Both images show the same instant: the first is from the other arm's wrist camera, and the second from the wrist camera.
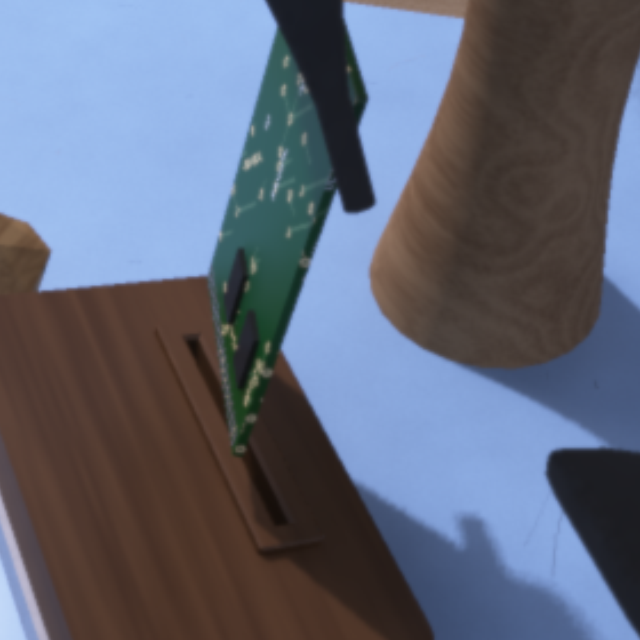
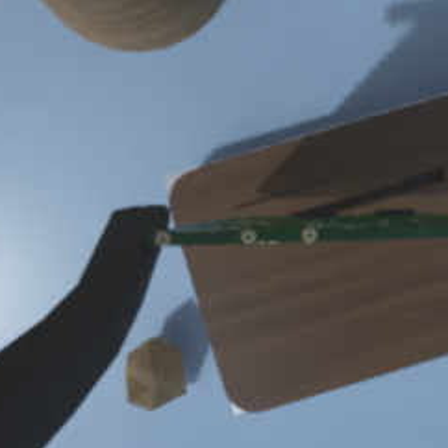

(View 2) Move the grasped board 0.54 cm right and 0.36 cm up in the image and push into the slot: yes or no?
No. Turn the grasped board 15° counterclockwise, as seen from its tail end. Then make that move, and guide it straight in.

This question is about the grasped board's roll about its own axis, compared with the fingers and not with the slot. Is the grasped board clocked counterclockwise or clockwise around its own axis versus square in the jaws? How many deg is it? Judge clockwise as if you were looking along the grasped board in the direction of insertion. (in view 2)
0°
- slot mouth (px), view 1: [235, 424]
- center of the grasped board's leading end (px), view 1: [223, 362]
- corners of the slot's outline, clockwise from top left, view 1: [186, 337], [199, 336], [290, 520], [276, 523]
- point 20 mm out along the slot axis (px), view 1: [264, 338]
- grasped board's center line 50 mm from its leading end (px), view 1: [303, 106]
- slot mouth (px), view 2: [350, 201]
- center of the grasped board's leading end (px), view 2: [325, 218]
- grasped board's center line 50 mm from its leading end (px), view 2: [326, 229]
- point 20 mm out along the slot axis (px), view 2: [354, 201]
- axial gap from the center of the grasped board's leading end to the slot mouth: 0.87 cm
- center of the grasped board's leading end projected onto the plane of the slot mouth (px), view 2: [325, 217]
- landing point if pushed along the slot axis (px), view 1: [212, 398]

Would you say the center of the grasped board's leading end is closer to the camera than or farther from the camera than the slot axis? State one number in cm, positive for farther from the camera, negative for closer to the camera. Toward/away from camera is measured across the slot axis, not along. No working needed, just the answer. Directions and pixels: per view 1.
0.41

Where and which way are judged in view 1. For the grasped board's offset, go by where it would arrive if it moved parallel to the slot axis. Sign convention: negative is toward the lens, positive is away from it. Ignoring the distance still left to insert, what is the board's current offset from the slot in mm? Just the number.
4.1
